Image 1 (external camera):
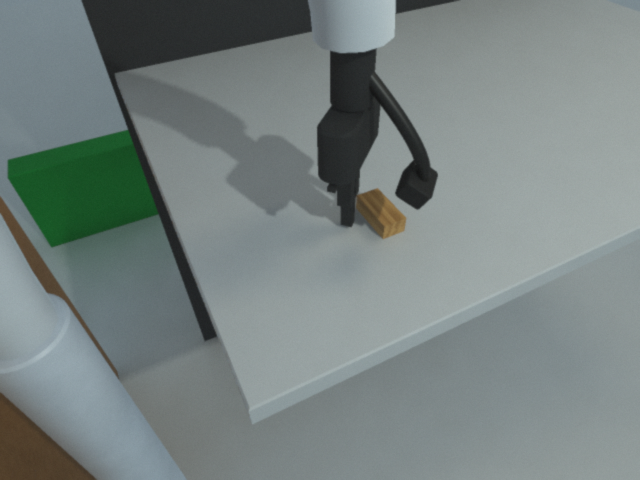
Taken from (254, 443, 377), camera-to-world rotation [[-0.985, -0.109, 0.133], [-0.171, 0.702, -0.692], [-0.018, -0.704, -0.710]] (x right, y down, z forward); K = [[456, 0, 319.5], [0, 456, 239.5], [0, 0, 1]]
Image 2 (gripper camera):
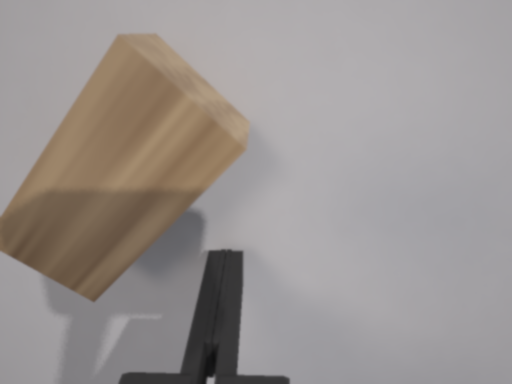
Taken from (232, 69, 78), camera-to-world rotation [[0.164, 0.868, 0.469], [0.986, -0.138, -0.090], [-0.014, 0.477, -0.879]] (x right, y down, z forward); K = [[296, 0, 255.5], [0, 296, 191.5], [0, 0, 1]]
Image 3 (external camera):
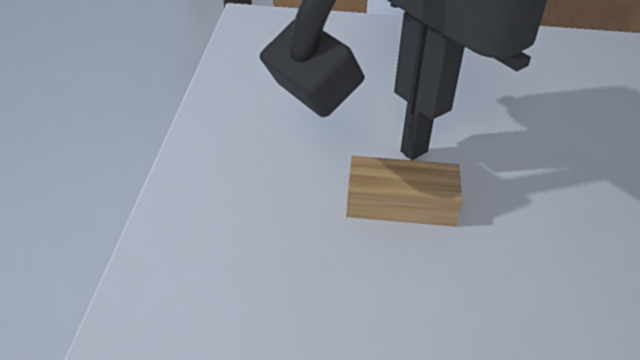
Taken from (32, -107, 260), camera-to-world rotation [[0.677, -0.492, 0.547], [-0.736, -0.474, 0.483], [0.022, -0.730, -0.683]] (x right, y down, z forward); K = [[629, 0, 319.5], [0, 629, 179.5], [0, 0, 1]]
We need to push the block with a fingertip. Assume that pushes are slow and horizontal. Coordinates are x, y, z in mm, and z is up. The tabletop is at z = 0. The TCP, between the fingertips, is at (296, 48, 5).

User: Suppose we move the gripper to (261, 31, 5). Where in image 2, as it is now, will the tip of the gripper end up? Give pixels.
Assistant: (141, 177)

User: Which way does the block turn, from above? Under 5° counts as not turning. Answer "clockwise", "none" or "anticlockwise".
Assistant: none
